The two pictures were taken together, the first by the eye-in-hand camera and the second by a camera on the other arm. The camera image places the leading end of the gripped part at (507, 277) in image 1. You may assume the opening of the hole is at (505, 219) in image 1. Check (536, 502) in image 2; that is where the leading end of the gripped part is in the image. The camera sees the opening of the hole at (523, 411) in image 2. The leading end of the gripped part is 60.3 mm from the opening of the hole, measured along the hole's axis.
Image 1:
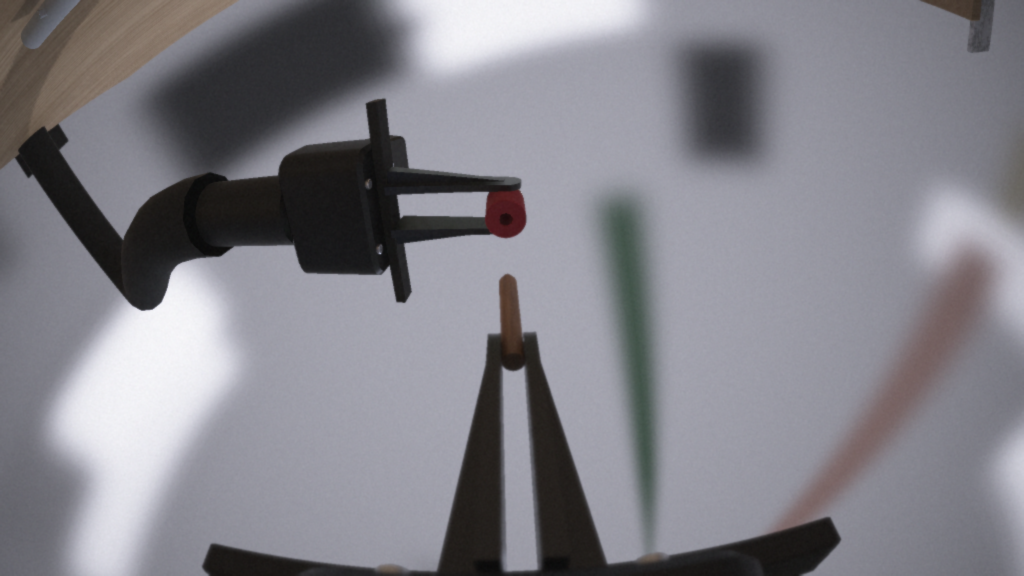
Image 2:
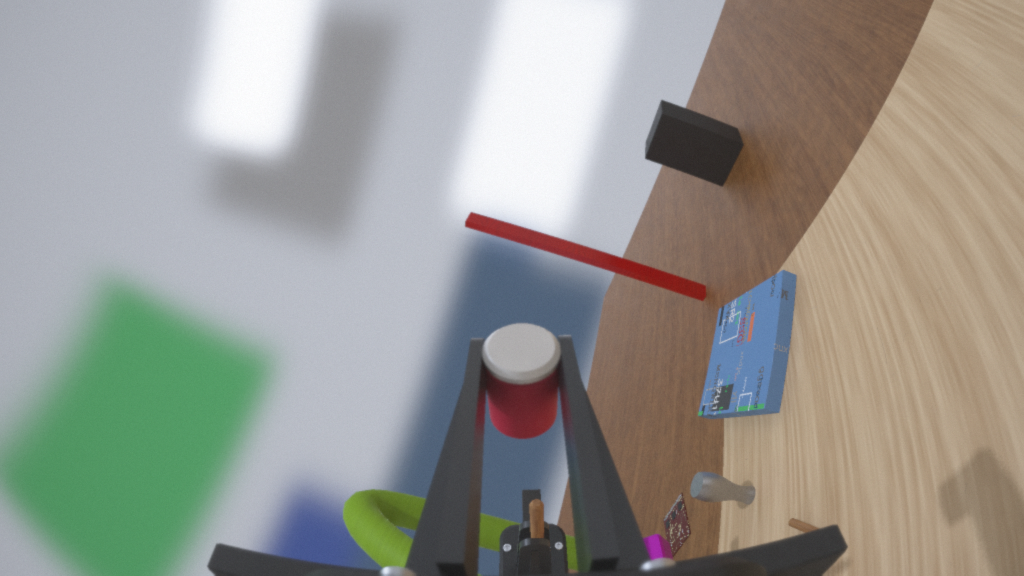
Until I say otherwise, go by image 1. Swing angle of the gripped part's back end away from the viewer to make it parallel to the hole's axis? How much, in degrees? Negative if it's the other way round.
1
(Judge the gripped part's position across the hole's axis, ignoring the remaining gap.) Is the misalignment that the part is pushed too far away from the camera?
No
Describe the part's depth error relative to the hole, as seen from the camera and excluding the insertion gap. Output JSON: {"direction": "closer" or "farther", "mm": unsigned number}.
{"direction": "closer", "mm": 4}
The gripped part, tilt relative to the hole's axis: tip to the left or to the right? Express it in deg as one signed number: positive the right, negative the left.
-1
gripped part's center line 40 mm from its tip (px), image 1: (512, 354)
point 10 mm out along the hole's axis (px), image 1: (506, 228)
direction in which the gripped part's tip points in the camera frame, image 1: [-0.04, -0.49, 0.87]
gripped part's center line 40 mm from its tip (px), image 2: (537, 536)
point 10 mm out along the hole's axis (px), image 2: (523, 431)
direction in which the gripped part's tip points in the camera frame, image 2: [-0.05, -0.77, -0.63]
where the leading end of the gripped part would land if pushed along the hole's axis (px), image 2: (538, 411)
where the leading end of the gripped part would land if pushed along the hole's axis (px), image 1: (505, 211)
